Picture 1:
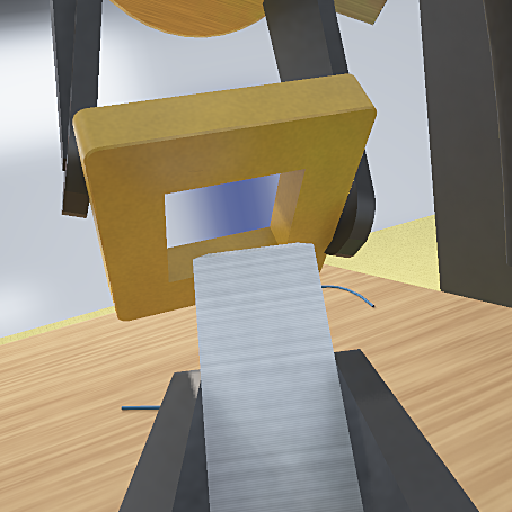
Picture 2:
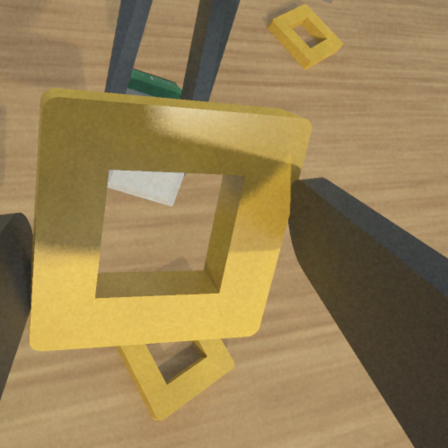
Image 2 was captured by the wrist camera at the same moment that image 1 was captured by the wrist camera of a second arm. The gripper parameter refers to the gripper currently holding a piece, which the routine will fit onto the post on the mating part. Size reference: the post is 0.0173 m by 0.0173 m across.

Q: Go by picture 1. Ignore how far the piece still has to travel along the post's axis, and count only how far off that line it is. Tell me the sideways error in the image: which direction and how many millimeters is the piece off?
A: Left, 3.1 mm
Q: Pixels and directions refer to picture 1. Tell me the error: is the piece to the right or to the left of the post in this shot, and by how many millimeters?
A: To the left, 3.1 millimeters
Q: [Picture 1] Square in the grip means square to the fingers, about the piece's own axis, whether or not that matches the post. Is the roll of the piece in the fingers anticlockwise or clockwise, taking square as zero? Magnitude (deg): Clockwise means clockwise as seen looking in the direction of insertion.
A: 15° clockwise
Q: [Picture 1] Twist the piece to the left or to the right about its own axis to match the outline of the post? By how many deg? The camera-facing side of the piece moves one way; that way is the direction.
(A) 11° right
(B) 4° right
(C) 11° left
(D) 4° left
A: C
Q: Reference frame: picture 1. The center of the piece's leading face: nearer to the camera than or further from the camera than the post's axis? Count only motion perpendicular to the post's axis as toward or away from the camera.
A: further
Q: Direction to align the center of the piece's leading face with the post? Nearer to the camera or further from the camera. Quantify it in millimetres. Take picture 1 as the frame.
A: 6.3 mm nearer
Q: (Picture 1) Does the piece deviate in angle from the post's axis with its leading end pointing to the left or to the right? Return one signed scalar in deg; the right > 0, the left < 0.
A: +14
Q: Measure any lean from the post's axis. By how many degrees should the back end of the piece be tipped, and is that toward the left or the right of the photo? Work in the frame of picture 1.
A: 14°, toward the right.
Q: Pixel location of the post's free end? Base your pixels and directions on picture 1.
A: (255, 272)
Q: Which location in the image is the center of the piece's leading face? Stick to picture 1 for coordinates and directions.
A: (232, 229)
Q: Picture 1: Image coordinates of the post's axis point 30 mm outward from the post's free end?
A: (238, 134)
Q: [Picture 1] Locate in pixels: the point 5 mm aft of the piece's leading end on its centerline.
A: (223, 209)
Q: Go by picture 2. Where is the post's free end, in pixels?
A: (148, 162)
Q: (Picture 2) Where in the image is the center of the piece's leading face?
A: (156, 217)
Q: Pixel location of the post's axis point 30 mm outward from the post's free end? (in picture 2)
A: (155, 216)
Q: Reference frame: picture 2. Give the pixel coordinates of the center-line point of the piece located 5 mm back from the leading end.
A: (164, 229)
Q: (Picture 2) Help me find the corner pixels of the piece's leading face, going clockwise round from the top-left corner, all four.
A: (40, 86), (288, 109), (239, 311), (28, 322)
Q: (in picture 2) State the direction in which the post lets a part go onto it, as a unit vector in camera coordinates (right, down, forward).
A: [-0.02, -0.30, 0.95]
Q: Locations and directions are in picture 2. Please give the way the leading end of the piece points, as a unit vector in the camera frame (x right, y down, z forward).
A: [-0.25, -0.35, 0.90]
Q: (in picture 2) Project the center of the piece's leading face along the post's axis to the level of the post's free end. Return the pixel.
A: (153, 193)
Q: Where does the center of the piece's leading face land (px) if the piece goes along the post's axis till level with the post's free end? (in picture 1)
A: (239, 295)
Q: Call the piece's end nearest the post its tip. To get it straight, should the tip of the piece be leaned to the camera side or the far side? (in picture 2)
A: Lean it 6° to the far side.
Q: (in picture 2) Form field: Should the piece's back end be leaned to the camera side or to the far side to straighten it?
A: The back end should be leaned 6° to the camera side.
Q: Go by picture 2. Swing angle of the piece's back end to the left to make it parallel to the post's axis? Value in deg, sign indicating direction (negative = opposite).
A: +13
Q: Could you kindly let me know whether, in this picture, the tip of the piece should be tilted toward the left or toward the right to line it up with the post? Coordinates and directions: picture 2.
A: The tip should be tilted toward the right.
